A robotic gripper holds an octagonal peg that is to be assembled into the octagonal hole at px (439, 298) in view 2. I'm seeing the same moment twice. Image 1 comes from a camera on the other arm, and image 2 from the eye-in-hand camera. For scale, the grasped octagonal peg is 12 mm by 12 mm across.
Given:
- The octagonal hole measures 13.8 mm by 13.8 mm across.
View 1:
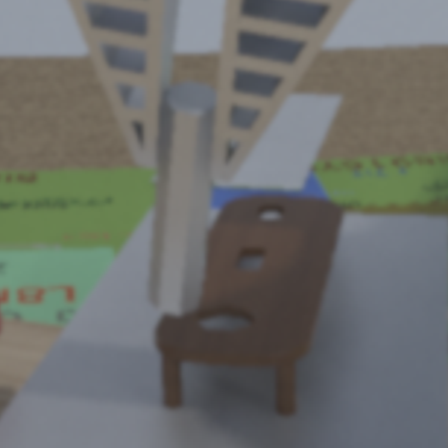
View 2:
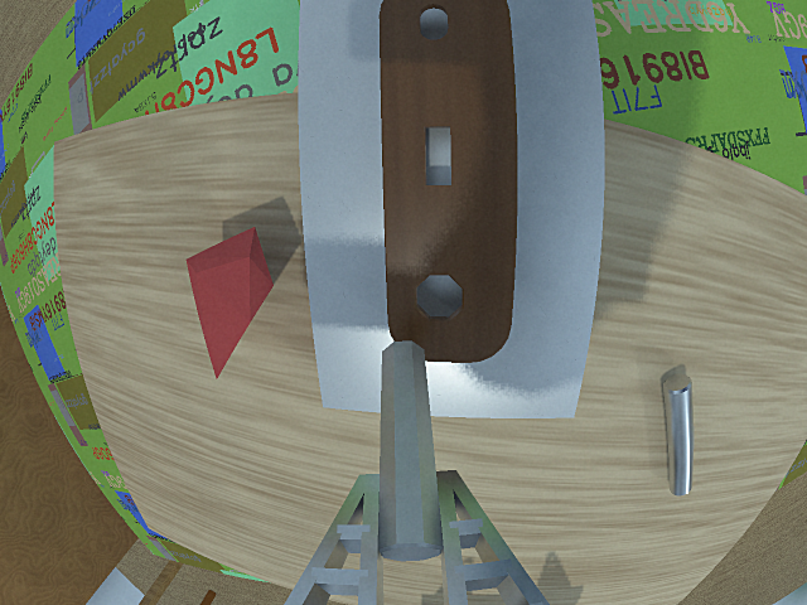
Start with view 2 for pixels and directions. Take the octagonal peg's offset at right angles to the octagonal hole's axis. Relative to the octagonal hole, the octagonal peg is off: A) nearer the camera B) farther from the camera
B

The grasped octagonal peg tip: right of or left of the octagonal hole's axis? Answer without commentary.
left

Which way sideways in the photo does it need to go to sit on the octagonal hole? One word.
right

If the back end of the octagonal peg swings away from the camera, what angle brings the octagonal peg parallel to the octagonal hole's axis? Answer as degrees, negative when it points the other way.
-15

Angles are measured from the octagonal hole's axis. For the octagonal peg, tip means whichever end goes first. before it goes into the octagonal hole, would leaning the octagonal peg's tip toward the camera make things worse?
yes

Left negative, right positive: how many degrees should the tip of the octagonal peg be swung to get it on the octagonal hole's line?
14°

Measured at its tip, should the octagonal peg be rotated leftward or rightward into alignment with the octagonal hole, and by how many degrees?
Rightward, 14°
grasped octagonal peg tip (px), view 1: (174, 298)
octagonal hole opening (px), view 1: (225, 317)
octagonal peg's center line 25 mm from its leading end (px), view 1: (181, 216)
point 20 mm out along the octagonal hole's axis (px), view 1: (223, 241)
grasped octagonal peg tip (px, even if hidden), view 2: (403, 355)
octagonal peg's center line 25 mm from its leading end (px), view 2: (406, 425)
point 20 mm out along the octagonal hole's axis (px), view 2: (434, 322)
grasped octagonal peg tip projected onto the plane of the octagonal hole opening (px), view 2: (408, 341)
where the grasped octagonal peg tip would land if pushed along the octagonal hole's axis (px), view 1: (175, 338)

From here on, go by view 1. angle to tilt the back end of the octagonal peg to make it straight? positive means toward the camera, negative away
-19°

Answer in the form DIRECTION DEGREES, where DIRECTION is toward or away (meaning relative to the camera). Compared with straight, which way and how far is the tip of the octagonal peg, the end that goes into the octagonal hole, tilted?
away 19

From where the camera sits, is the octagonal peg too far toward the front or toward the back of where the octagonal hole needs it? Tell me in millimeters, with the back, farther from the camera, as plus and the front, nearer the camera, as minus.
-12.2 mm

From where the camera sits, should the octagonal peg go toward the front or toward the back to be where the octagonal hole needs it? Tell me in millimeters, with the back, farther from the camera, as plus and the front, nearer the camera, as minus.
+12.2 mm
